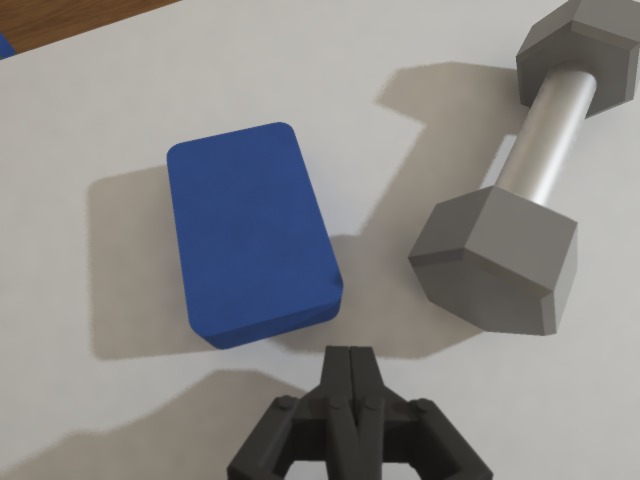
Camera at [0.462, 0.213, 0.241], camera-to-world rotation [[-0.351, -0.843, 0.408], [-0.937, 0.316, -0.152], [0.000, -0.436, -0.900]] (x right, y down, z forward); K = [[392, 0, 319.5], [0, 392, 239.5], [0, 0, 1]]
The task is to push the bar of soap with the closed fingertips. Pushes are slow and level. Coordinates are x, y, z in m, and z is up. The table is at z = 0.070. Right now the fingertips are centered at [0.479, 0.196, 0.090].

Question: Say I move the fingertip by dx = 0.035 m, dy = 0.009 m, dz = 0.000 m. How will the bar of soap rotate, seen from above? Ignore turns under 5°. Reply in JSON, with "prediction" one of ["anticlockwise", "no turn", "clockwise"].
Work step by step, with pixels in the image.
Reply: The push goes from [348, 365] to [295, 289].
In the image, it goes mostly up.
The center of mass is at [252, 229]. Projected to the push's height, it's at [250, 223].
The push's line passes through the center of mass.
Pushing up, through the center of mass, slides it with almost no turn.
Answer: {"prediction": "no turn"}

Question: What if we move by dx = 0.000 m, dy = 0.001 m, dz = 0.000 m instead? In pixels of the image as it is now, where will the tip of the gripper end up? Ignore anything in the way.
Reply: [346, 365]

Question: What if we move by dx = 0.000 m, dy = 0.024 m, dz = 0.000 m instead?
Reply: [288, 388]
